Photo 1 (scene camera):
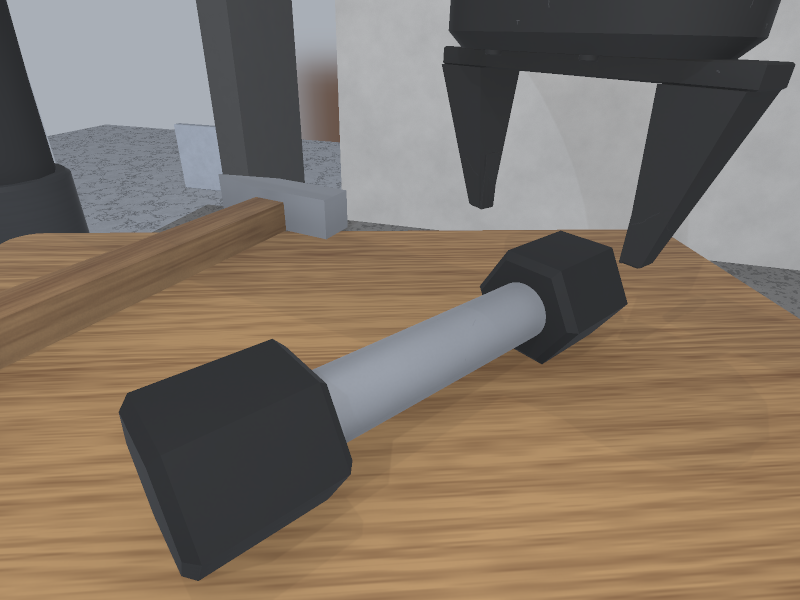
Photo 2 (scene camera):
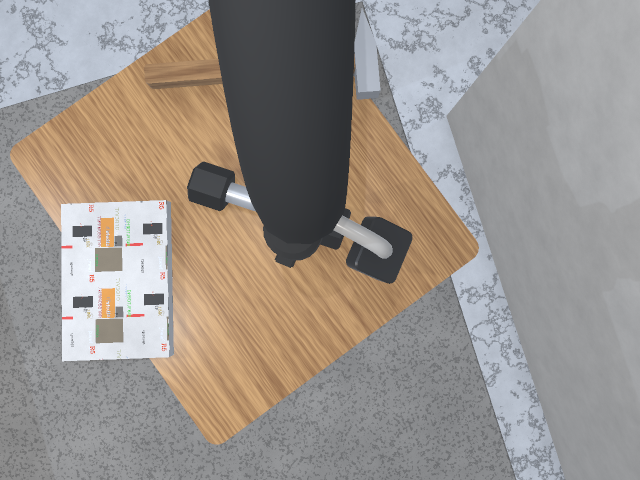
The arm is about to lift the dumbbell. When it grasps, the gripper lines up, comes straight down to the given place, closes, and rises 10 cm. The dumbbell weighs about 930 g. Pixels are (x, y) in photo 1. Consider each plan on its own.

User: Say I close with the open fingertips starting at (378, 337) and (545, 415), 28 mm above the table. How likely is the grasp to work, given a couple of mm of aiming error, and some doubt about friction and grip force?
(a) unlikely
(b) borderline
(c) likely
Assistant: a

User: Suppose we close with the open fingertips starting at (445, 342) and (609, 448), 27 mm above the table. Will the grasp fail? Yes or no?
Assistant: Yes
